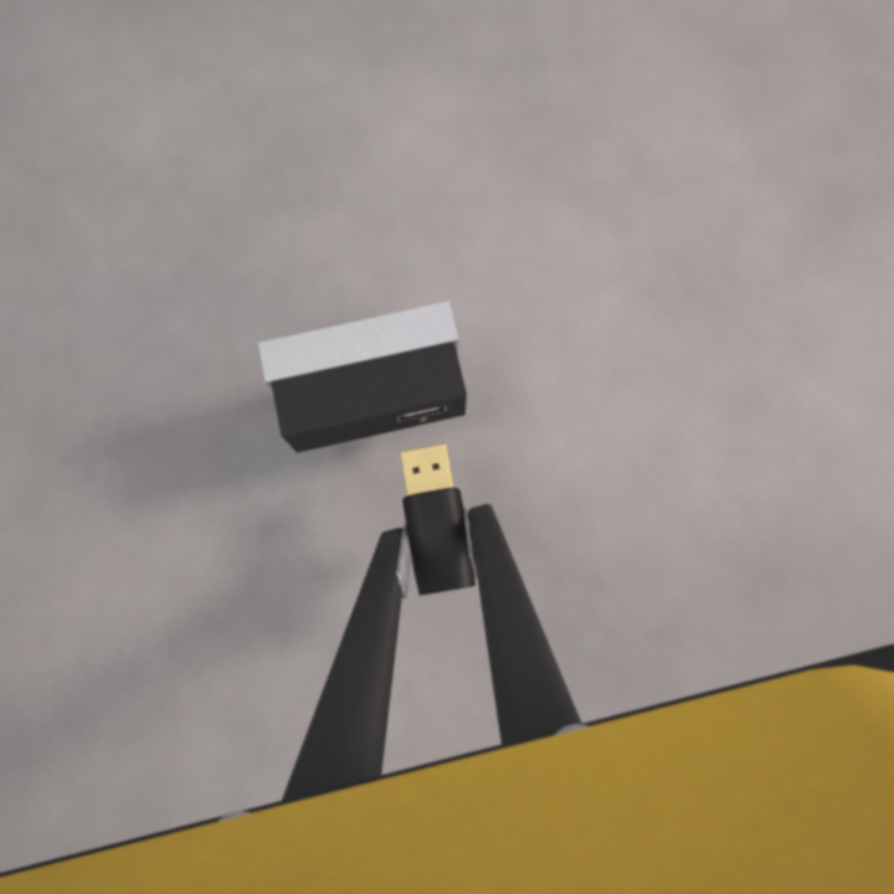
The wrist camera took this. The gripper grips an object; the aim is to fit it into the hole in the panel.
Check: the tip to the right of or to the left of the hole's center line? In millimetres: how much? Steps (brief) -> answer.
Tip at x=423, y=449, hole at x=422, y=413
Gap along the axis ≈ 9.6 mm
Pushed straight in, it lands at x=415, y=415
Its miss has a component of 6.5 px to the left
Scale that way ≈ 3.73 px/mm
Offset = 6.5 / 3.73 = 1.7 mm
Answer: 1.7 mm left
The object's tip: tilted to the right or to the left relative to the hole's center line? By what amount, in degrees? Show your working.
Tip at x=423, y=449
30 mm back along its center line: x=442, y=561
If it were straight, that would be at x=449, y=560
The difference has a component of 6.6 px to the left
At about 3.9 px/mm, that's 6.6 / 3.9 = 1.7 mm
Its tail end leans asin(1.7 / 30) = 3° that way, so its tip points to the right
Answer: 3° right
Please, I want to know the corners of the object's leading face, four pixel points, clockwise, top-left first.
x=400, y=451, x=444, y=443, x=446, y=446, x=402, y=454
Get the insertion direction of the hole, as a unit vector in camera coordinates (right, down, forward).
[-0.22, -0.95, 0.23]
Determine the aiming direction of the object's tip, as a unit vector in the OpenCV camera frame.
[-0.17, -0.96, 0.22]
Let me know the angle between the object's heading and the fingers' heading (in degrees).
68
